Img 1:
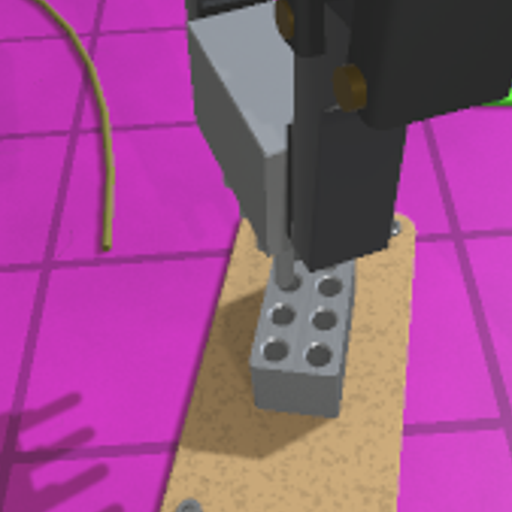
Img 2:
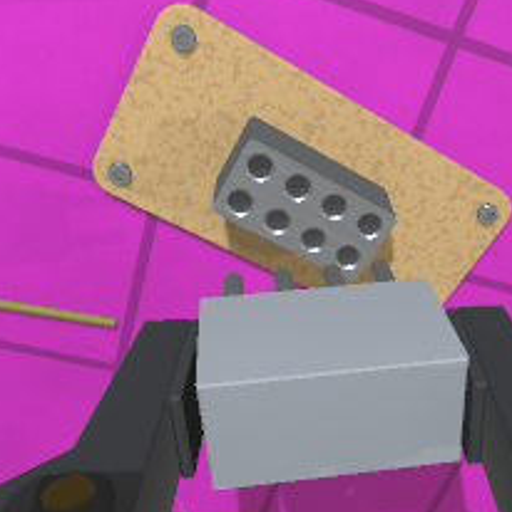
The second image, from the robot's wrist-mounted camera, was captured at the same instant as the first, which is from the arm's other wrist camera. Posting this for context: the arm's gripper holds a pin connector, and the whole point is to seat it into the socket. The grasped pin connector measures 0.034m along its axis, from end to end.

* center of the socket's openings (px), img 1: (306, 299)
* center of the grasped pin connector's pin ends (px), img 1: (277, 221)
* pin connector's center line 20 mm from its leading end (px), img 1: (276, 138)
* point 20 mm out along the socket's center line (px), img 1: (302, 229)
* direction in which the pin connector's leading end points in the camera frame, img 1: [0.01, 0.73, 0.68]
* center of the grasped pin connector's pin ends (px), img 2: (308, 295)
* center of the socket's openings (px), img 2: (305, 214)
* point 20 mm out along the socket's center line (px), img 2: (311, 263)
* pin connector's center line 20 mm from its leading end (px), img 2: (323, 362)
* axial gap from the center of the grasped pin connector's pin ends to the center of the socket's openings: 23 mm
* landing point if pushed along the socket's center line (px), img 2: (302, 234)
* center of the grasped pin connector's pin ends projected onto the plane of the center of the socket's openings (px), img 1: (284, 304)
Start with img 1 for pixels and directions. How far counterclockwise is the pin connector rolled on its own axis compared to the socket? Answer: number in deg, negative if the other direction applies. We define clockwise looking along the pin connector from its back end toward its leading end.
32.9
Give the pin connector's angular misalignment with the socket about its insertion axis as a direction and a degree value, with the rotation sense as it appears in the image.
anticlockwise 32.9 deg
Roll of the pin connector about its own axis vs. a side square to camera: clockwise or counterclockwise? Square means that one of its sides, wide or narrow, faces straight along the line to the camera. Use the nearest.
counterclockwise
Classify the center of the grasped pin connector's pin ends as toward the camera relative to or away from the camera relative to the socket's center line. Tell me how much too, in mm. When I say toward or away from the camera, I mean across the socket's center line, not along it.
toward, 1 mm
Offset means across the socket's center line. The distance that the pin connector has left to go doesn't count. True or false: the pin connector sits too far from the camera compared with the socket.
False
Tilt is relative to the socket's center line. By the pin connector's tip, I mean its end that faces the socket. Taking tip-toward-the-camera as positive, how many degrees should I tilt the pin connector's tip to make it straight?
2.5 degrees
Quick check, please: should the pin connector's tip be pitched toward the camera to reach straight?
Yes
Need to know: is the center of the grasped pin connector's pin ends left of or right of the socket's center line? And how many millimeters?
left, 4 mm
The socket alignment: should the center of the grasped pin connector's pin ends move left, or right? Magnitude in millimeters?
right, 4 mm
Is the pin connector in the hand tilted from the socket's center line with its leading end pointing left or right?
left
